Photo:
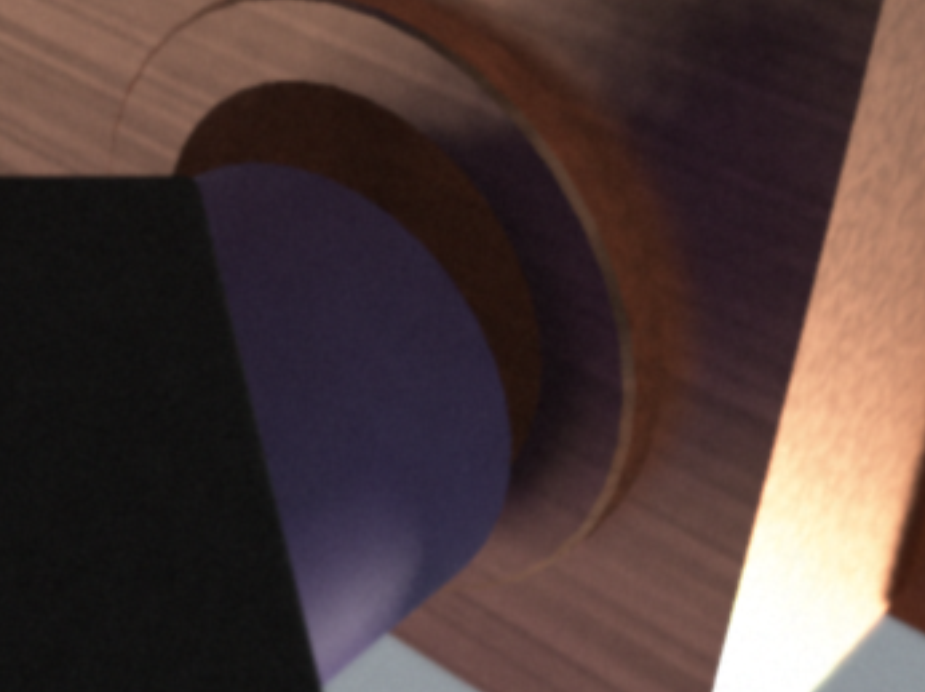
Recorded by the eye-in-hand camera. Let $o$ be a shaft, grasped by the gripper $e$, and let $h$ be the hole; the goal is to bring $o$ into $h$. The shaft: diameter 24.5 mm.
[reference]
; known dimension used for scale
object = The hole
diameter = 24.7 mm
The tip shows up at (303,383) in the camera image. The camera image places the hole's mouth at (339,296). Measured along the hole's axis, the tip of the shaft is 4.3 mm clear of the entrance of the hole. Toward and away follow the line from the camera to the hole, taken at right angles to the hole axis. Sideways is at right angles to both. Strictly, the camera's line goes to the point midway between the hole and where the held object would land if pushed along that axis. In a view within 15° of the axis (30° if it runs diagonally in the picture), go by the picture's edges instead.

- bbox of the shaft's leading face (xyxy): [124, 164, 510, 598]
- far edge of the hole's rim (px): (214,378)
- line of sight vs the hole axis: 45 degrees
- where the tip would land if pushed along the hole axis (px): (351,351)
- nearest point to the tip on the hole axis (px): (290,326)
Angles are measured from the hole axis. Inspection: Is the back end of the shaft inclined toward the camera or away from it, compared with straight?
The back end is inclined 4° toward the camera.
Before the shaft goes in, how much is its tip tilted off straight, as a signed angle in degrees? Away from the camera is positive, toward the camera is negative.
+4°
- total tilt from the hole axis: 4 degrees
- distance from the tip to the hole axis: 3.2 mm
